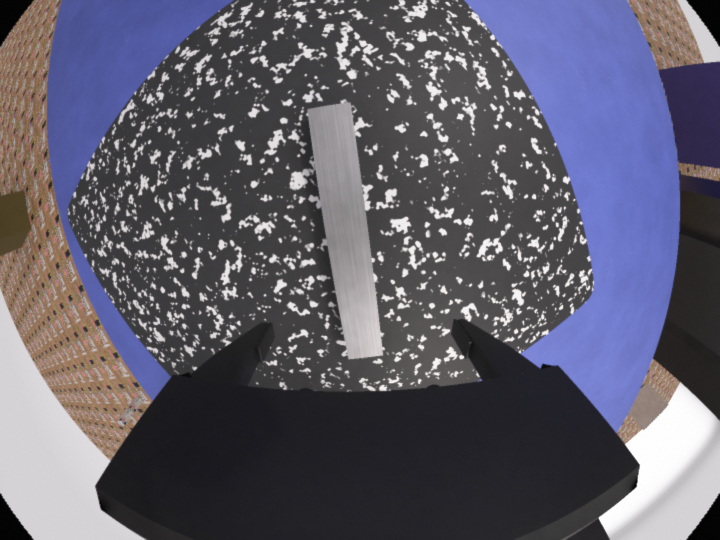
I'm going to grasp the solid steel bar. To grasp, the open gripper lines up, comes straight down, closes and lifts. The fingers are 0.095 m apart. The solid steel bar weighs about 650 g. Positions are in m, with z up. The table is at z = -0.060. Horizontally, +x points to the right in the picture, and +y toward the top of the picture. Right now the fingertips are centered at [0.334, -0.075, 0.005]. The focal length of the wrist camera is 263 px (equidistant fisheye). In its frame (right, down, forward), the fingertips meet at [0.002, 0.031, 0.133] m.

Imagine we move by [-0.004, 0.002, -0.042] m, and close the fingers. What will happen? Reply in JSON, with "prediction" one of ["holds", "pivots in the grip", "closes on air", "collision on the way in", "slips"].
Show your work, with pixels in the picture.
Open fingertips: [284, 294] and [426, 292]
Their height above the table: 0.023 m
Way in: clear.
Between the pads: nothing. They close 0.006 m short of it.
Answer: {"prediction": "closes on air"}

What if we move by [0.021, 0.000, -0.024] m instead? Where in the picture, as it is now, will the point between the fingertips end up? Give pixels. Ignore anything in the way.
[396, 308]

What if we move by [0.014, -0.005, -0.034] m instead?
[384, 309]

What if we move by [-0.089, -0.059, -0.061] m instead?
[257, 349]

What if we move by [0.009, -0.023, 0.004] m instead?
[380, 369]

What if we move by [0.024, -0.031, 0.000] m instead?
[404, 374]

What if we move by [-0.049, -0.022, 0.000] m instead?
[276, 361]

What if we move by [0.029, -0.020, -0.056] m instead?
[400, 312]

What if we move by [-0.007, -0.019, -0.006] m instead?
[351, 353]
